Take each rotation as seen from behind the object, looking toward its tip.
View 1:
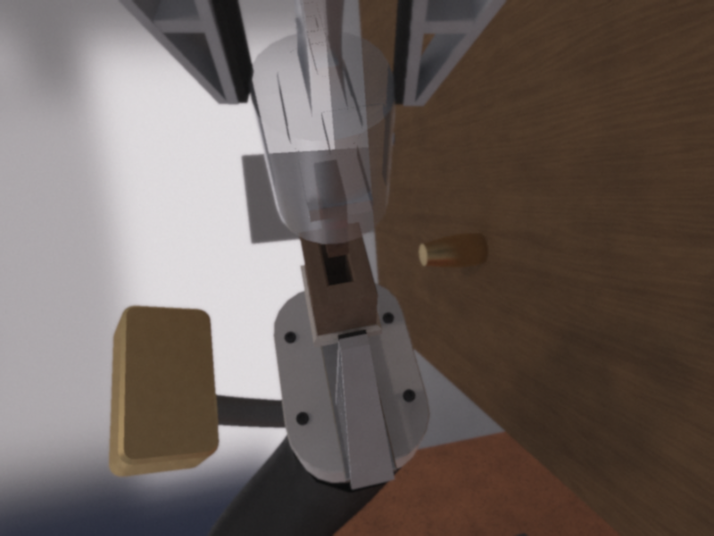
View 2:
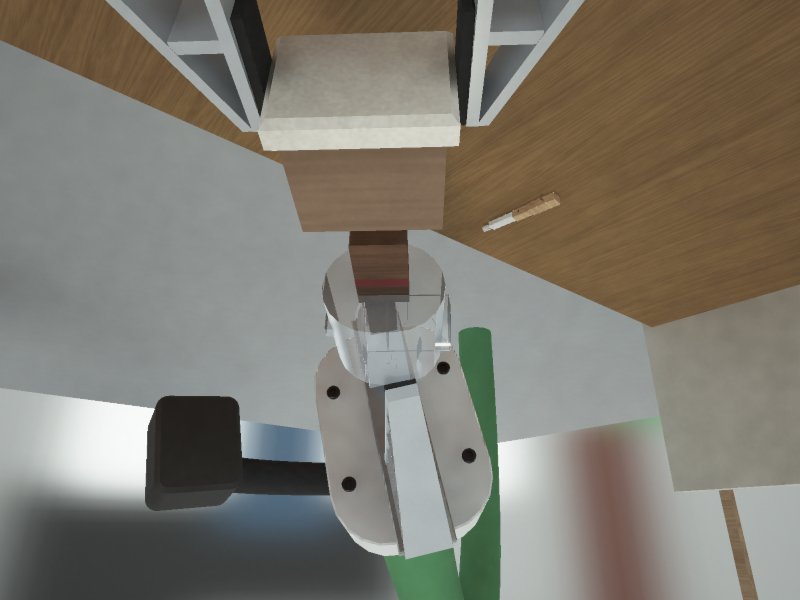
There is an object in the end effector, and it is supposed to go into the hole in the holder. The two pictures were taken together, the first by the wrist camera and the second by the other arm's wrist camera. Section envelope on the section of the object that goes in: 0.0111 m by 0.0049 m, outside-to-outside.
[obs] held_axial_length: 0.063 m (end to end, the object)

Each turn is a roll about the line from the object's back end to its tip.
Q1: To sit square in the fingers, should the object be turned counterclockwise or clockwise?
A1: Clockwise

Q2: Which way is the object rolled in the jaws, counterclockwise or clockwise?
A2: Counterclockwise

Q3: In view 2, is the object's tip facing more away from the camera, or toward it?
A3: Toward
